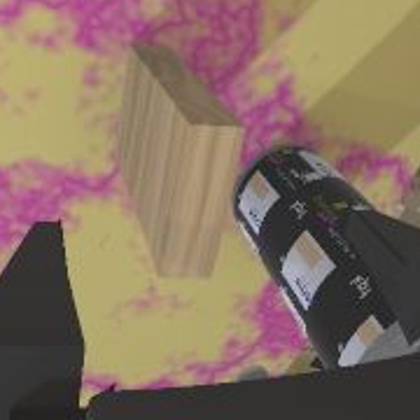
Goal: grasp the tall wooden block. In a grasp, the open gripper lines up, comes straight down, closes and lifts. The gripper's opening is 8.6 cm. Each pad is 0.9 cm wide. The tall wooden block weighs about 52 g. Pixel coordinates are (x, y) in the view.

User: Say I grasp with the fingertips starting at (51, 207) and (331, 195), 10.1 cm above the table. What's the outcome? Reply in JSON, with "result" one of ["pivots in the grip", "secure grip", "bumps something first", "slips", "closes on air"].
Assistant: {"result": "closes on air"}
